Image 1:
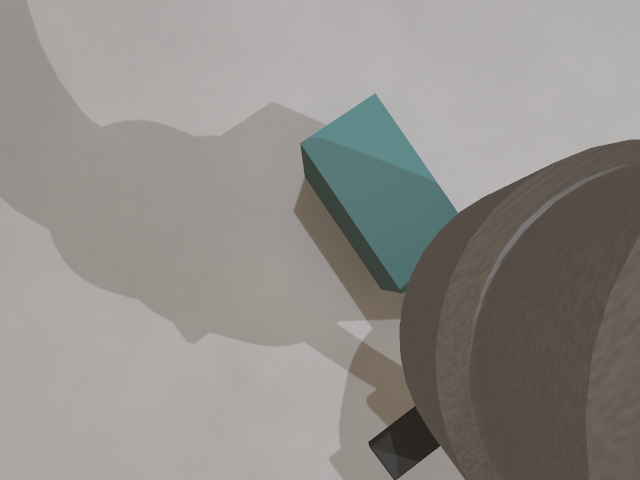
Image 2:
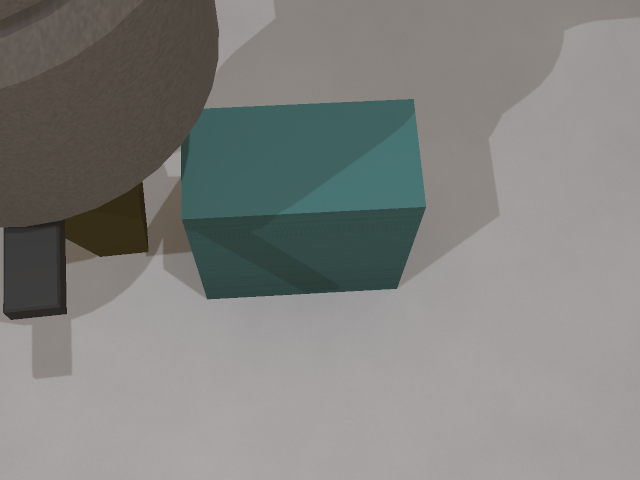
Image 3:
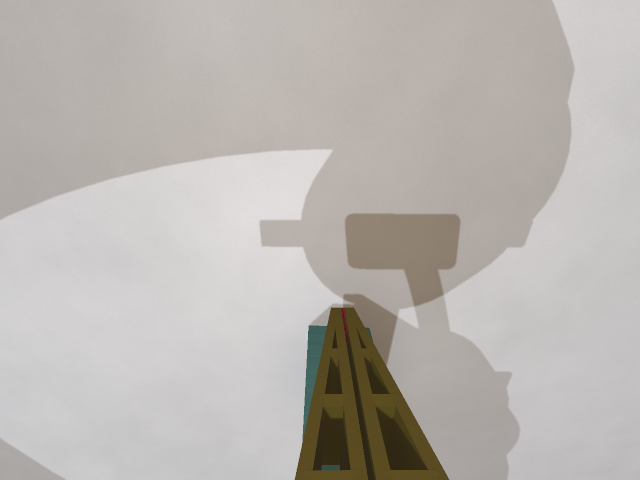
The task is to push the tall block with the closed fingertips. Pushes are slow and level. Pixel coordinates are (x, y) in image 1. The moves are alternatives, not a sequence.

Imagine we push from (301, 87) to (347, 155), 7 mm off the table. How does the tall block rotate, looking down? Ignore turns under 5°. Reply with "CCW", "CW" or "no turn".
no turn

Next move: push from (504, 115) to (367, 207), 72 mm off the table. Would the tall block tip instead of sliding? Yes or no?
Yes

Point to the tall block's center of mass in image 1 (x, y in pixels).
(378, 204)
